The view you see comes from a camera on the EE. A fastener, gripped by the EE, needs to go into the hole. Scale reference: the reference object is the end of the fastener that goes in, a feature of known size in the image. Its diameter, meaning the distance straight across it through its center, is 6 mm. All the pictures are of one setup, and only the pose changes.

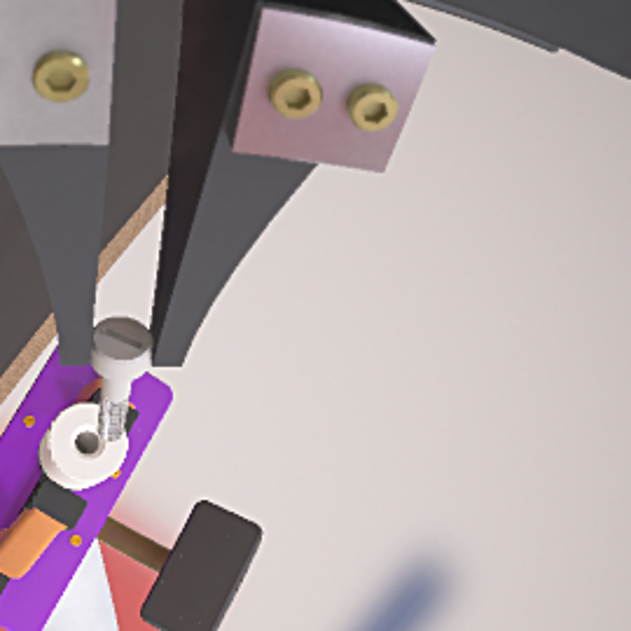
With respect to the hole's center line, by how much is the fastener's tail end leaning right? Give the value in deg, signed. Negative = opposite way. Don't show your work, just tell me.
-8
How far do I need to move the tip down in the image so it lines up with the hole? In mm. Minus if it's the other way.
-2.0
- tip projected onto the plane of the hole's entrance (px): (88, 449)

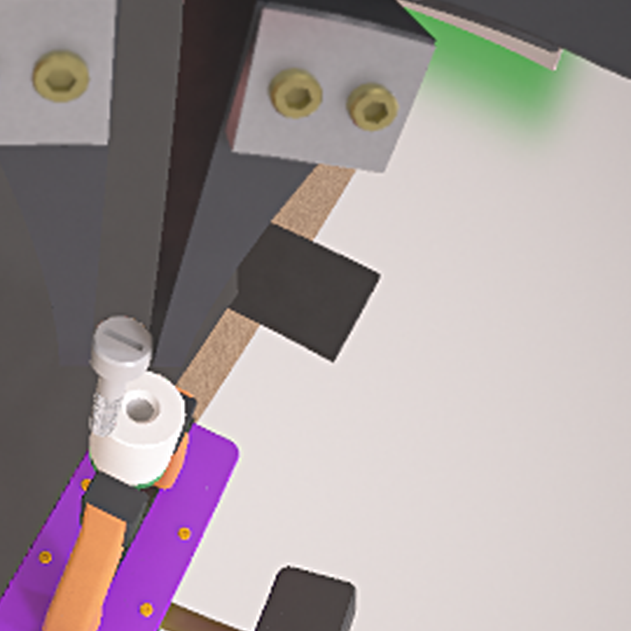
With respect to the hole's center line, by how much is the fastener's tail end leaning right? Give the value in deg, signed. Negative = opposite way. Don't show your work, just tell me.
+3
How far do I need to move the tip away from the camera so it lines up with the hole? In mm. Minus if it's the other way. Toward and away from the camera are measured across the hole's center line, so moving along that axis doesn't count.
+8.0
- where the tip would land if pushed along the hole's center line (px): (101, 429)

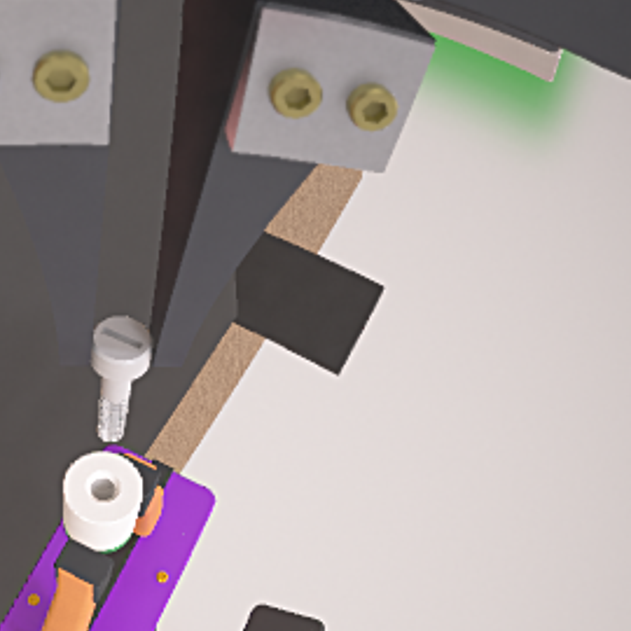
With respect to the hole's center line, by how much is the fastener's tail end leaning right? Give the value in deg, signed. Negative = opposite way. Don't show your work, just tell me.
0
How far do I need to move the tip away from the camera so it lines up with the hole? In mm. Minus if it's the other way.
0.0
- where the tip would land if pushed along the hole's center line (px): (103, 486)
